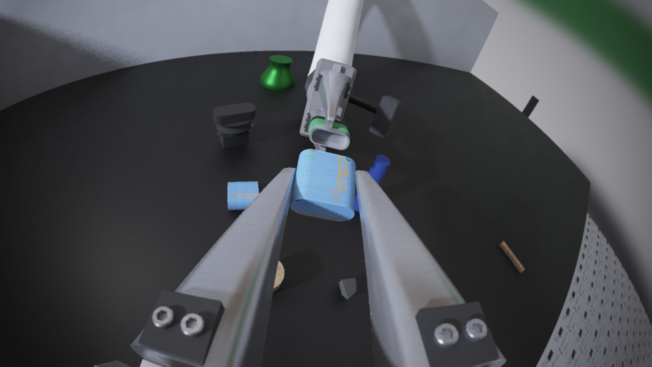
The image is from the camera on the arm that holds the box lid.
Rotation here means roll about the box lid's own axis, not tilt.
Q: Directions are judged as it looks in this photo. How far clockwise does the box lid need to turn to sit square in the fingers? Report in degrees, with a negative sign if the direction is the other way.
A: -13
